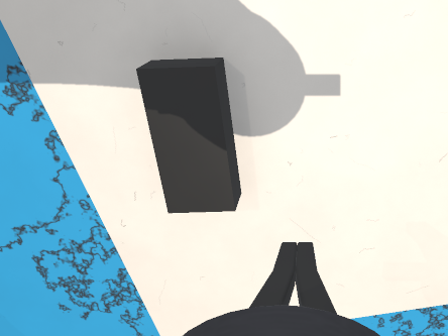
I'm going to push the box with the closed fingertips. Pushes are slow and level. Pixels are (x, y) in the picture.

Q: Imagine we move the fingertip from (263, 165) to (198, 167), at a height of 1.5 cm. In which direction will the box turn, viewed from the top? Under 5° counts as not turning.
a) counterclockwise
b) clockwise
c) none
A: b
